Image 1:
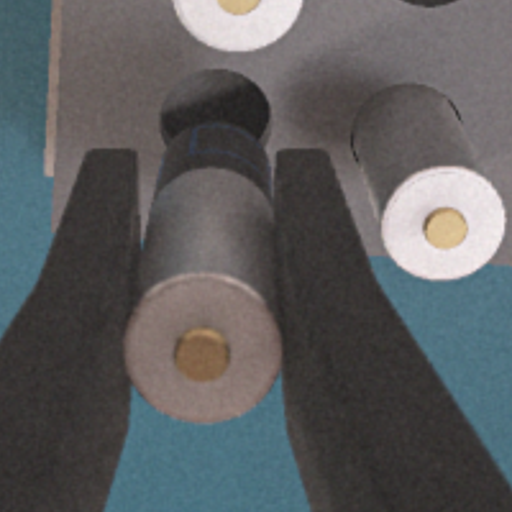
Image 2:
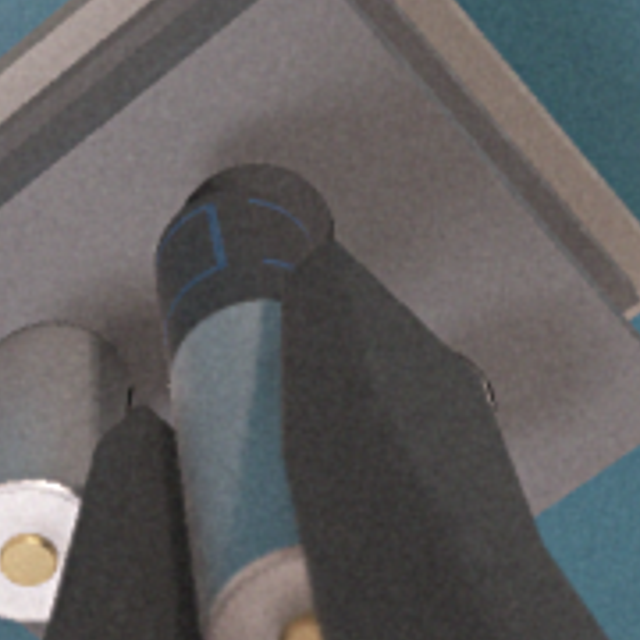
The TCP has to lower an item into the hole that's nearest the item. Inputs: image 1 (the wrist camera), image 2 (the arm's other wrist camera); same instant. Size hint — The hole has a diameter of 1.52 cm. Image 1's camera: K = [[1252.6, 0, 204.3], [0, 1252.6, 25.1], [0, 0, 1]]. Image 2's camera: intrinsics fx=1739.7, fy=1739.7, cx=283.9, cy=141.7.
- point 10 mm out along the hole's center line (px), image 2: [258, 284]
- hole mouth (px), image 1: [216, 122]
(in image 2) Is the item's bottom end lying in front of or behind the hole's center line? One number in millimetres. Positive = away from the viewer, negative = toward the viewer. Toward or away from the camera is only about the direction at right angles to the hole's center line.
-2.6
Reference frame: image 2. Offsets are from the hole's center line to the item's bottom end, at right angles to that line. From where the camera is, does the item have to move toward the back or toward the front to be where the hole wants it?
back
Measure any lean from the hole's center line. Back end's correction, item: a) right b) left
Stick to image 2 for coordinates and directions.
b
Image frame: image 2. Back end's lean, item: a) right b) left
a
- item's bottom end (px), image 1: [215, 174]
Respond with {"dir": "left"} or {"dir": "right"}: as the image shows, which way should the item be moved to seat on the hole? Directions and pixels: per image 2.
{"dir": "right"}
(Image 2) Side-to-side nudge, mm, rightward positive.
2.1 mm
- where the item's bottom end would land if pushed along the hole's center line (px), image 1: [214, 145]
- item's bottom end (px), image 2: [233, 258]
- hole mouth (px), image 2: [255, 236]
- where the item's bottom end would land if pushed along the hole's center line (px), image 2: [232, 213]
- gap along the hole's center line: 9.7 mm
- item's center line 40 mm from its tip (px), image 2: [293, 538]
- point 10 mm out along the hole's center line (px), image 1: [216, 151]
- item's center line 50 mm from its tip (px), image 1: [202, 351]
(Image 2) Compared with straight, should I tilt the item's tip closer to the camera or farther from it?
Farther from the camera.
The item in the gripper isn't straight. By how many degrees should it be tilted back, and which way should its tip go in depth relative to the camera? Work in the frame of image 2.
2.8°, tip away from the camera
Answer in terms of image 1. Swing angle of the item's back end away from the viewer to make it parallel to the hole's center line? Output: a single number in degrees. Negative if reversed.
5.6
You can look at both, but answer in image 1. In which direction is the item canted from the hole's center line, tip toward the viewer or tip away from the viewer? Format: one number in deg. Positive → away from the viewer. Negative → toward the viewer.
5.6
